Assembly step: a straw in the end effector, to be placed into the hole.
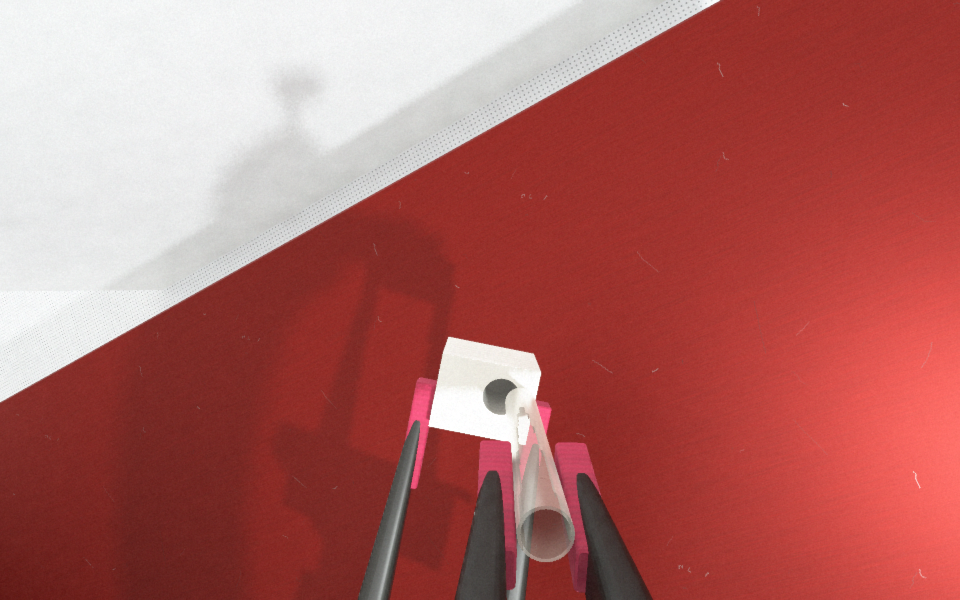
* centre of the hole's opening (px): (501, 396)
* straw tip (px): (520, 402)
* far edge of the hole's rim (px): (503, 414)
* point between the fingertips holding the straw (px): (532, 457)
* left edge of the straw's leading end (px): (505, 404)
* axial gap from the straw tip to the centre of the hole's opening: 0.4 mm
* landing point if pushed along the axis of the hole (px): (520, 402)
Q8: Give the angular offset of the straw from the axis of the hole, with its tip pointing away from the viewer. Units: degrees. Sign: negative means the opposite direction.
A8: 3
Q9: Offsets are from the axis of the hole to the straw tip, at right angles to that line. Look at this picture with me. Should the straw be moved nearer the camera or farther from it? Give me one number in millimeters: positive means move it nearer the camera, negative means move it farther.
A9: +3.0 mm
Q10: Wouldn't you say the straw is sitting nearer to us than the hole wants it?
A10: No
